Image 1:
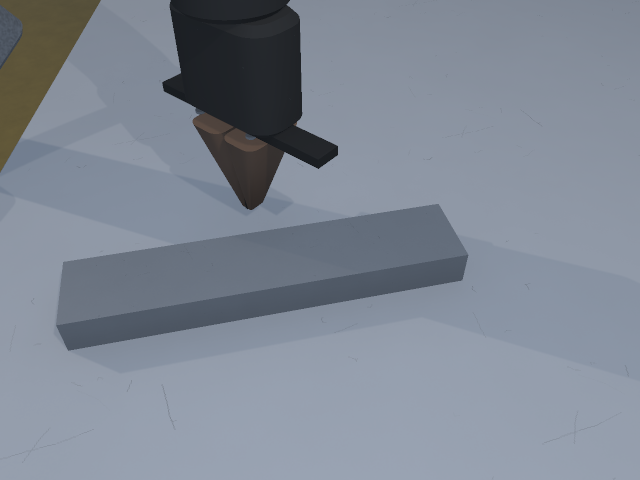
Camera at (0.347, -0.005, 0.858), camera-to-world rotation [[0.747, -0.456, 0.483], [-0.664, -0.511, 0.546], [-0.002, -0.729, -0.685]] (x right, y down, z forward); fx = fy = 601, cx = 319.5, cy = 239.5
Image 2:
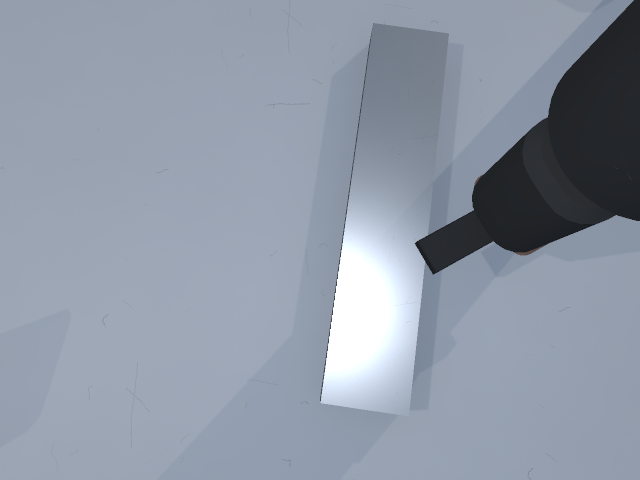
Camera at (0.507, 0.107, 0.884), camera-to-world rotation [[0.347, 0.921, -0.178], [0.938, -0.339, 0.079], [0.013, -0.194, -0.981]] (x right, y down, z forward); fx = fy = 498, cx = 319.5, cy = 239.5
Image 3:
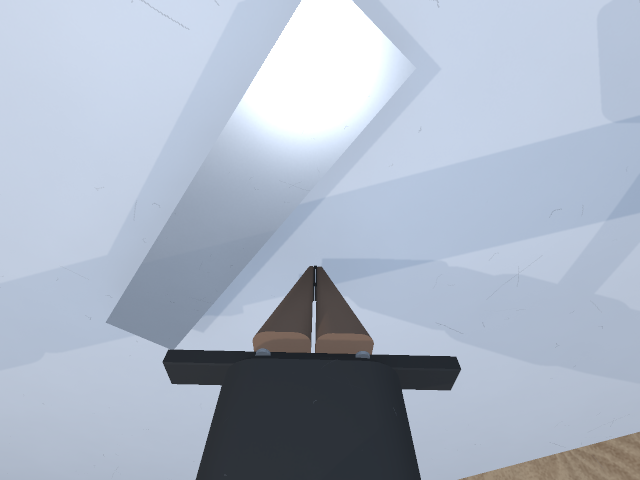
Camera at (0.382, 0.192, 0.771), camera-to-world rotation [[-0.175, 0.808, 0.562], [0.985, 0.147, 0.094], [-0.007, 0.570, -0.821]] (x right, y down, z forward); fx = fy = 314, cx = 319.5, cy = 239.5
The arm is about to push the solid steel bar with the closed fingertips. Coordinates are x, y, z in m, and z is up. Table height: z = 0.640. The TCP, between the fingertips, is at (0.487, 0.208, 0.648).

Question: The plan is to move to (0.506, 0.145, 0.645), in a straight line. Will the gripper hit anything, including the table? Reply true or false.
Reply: true
